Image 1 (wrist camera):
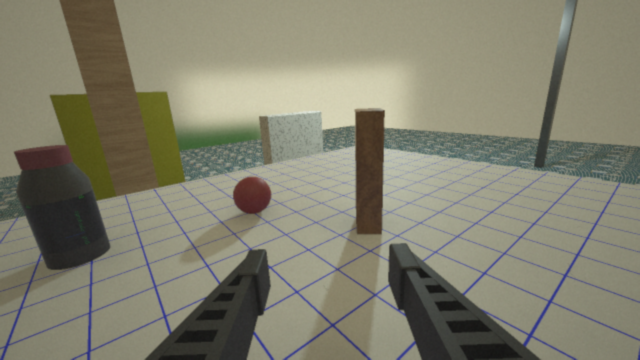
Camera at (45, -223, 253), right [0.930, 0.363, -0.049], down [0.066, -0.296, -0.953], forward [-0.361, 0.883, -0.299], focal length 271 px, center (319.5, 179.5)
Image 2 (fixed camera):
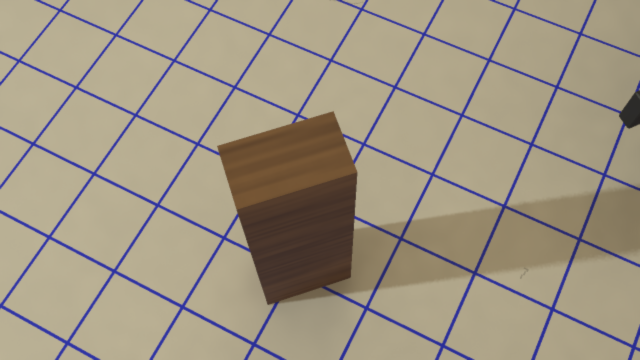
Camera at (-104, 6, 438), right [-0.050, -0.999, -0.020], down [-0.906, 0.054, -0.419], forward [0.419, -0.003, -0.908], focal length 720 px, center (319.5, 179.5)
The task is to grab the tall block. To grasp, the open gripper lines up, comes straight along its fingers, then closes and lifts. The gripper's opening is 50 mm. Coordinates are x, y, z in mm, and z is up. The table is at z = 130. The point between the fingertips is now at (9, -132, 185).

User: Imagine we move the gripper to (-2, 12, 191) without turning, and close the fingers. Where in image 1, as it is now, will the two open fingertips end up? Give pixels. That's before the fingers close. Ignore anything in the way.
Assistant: (342, 166) and (398, 163)

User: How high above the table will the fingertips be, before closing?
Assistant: 61 mm

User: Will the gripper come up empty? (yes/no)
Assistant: no

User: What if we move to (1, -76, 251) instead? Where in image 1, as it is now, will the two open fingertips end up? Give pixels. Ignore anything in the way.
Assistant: (296, 100) and (390, 95)

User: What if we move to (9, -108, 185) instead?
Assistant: (293, 240) and (394, 236)

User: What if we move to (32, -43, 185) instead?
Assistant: (367, 198) and (441, 194)
